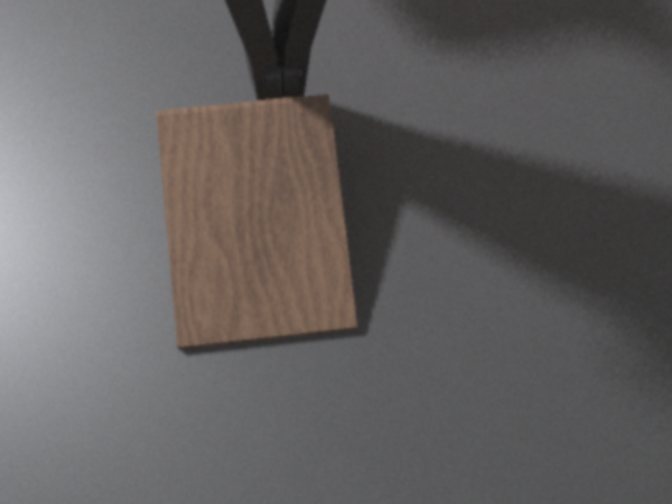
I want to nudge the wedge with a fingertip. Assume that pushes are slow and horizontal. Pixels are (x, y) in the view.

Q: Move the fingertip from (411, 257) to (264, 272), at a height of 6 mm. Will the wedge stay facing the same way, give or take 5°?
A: No.
